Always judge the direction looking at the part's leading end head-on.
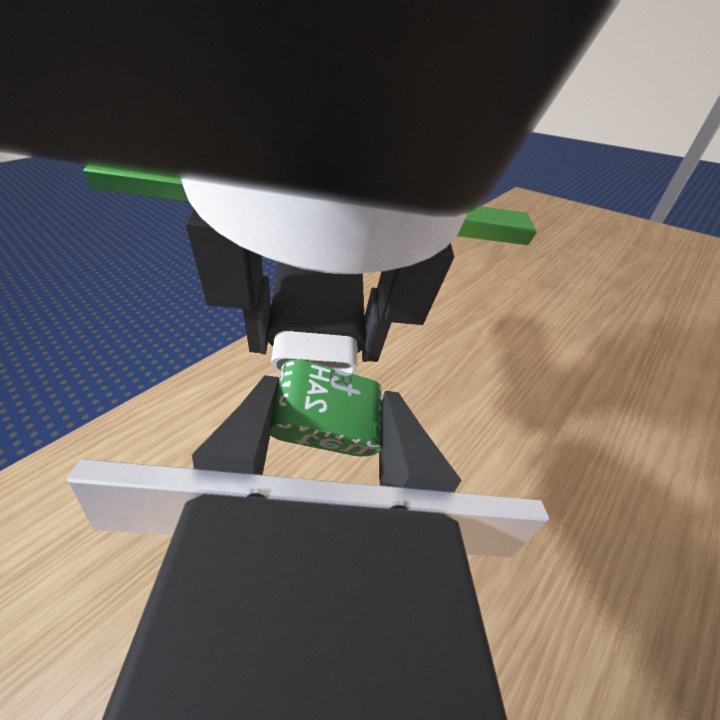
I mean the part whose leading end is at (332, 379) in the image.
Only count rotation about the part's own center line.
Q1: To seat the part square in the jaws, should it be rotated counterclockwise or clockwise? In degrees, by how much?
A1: clockwise, 13.7°
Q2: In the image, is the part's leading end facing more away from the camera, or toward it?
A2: away
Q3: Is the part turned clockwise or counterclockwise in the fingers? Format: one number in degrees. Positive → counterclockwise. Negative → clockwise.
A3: 13.7
